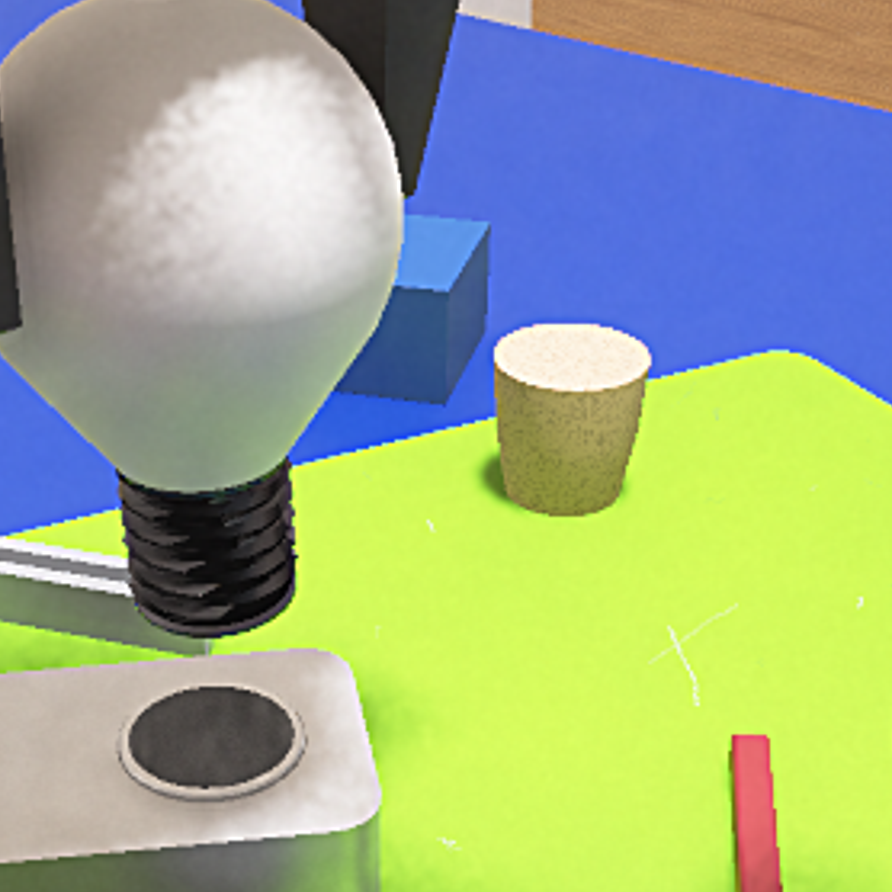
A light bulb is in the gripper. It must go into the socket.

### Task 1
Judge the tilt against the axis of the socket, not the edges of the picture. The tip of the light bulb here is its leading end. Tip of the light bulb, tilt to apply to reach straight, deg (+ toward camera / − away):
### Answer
2°

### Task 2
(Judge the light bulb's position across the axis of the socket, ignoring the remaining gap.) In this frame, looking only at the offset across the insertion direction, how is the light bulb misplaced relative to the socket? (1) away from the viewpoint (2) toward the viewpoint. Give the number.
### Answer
2

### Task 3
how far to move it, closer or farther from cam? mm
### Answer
farther, 2.6 mm

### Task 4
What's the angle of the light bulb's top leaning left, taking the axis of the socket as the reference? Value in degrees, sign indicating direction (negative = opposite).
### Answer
2

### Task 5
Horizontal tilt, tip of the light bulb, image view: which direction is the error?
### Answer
Right

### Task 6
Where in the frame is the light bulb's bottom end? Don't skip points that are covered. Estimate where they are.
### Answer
(215, 592)

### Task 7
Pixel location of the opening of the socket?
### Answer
(211, 735)

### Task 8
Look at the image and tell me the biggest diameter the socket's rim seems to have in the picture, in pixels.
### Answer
166

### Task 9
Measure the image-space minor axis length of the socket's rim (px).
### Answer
101

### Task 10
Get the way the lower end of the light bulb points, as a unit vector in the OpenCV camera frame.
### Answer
[0.05, 0.80, 0.59]

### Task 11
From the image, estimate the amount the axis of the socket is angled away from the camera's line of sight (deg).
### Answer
52

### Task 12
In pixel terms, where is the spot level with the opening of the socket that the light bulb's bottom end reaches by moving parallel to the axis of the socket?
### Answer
(224, 744)

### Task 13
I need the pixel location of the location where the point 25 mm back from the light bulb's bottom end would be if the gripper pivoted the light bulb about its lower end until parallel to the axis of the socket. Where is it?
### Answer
(206, 447)

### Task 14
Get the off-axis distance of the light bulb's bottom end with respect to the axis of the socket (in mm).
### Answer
3.3
